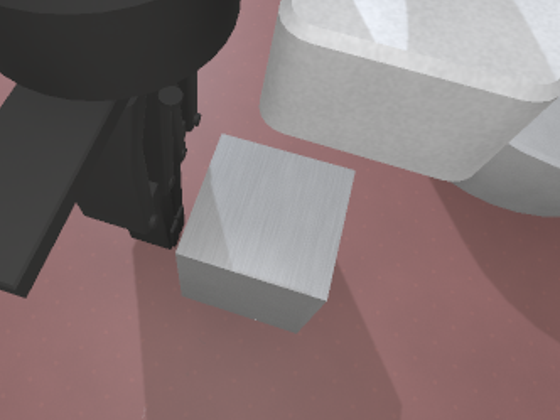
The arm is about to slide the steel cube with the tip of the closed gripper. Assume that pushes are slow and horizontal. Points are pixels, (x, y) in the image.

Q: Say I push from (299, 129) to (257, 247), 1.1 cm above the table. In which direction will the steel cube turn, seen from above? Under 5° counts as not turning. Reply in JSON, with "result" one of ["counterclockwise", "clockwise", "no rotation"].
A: {"result": "no rotation"}
